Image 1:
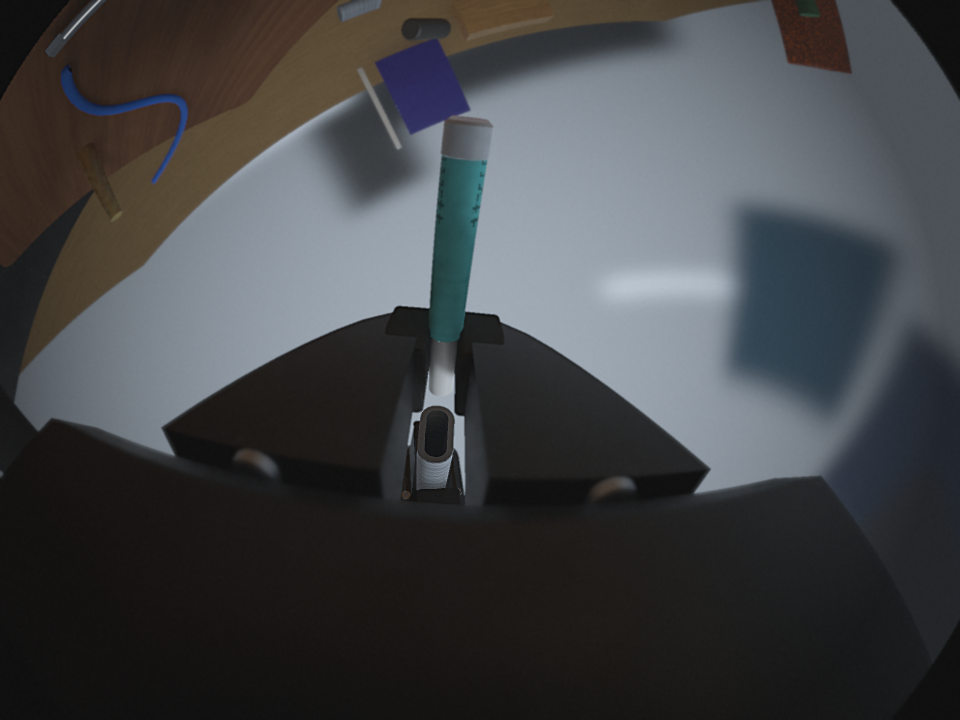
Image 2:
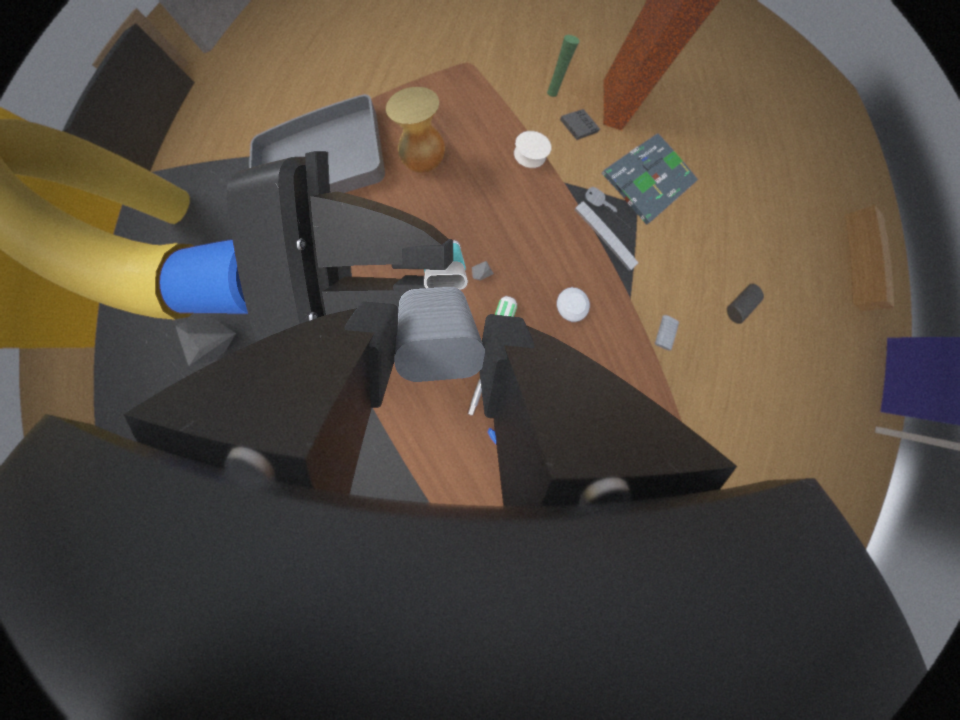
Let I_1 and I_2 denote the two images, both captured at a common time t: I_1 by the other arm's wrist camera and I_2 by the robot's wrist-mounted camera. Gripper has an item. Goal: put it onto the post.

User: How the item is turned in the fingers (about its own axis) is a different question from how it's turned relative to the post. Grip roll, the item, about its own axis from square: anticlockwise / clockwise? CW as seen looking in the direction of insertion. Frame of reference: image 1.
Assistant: Anticlockwise
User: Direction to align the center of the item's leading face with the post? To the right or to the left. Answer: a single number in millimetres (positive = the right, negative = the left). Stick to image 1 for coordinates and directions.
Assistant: 0.2
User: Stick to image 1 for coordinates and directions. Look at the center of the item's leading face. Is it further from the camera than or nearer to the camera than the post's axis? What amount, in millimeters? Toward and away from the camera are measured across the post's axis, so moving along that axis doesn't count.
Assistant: Nearer, 4.7 mm
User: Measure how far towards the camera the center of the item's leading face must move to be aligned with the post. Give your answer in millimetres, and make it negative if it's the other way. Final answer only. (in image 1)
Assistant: -4.7
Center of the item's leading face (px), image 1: x=436, y=432
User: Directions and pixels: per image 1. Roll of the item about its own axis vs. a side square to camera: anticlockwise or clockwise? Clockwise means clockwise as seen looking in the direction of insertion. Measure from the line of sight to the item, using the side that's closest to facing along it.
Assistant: Clockwise
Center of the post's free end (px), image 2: x=445, y=282
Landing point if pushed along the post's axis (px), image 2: x=433, y=282
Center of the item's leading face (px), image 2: x=432, y=304
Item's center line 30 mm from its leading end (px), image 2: x=439, y=351
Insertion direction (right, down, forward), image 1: [0.14, -0.72, -0.68]
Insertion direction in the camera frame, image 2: [-0.11, -0.51, 0.85]
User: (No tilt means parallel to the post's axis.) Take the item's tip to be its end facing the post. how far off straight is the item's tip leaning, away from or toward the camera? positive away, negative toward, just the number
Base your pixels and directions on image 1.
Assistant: -3.7°
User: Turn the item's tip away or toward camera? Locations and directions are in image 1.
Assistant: away
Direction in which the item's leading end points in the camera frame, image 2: [-0.18, -0.53, 0.83]
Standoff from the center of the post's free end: 22.7 mm
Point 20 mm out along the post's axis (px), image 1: x=438, y=416
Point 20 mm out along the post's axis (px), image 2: x=446, y=300
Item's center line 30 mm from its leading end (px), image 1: x=432, y=470
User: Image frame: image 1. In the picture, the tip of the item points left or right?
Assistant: right
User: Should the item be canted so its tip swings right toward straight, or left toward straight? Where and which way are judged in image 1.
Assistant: Left
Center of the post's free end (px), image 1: x=441, y=373
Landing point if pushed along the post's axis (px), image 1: x=439, y=385
